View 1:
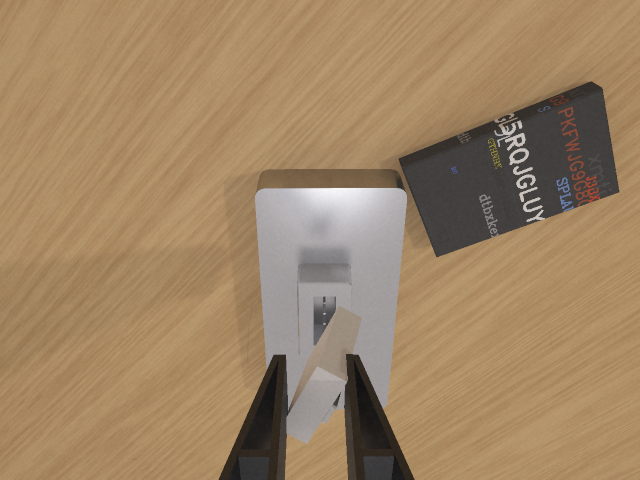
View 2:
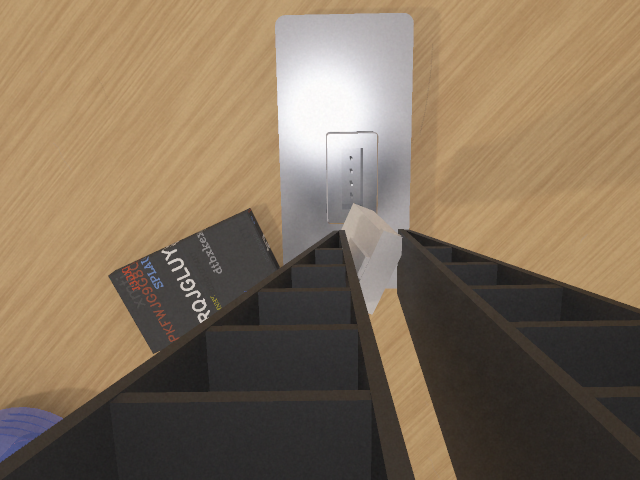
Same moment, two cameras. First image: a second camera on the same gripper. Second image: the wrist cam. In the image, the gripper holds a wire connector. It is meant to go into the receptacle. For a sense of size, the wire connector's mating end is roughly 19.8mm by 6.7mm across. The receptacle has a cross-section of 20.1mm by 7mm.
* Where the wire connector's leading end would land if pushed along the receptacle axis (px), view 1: (331, 285)
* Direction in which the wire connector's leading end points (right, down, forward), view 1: [0.21, -0.40, 0.89]
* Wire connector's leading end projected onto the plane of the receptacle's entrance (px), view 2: (345, 221)
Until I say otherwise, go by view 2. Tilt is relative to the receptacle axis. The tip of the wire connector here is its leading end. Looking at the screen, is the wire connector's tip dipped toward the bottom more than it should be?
No
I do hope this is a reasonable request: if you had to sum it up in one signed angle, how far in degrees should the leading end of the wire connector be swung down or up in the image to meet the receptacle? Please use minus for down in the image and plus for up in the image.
-7°
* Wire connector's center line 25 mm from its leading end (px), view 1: (313, 401)
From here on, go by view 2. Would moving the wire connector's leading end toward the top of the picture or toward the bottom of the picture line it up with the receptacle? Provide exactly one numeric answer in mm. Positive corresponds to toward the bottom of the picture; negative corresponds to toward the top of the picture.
-14
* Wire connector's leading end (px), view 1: (334, 338)
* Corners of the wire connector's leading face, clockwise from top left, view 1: (339, 305), (362, 317), (329, 369), (308, 358)
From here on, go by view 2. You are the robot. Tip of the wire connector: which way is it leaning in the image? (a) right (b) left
b
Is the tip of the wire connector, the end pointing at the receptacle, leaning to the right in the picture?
No
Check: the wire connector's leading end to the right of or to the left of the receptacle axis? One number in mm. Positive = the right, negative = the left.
-2
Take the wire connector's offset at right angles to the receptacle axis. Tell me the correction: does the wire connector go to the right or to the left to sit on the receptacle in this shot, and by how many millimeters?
To the right, 2 millimeters
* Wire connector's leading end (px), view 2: (349, 237)
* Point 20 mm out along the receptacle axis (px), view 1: (325, 367)
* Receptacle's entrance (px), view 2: (352, 179)
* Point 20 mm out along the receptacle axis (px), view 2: (355, 187)
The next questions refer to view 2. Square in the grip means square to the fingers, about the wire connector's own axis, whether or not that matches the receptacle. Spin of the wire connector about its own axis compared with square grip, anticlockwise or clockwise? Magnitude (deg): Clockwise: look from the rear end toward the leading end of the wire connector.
Clockwise, 25°
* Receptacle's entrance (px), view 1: (324, 321)
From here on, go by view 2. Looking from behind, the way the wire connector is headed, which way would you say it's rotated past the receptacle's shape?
Clockwise.
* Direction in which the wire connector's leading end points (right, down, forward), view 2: [-0.21, -0.34, 0.92]
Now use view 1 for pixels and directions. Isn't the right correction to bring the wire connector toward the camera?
No
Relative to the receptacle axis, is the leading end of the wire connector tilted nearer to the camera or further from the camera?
Further
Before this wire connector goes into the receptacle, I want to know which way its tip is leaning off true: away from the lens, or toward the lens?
Away from the lens
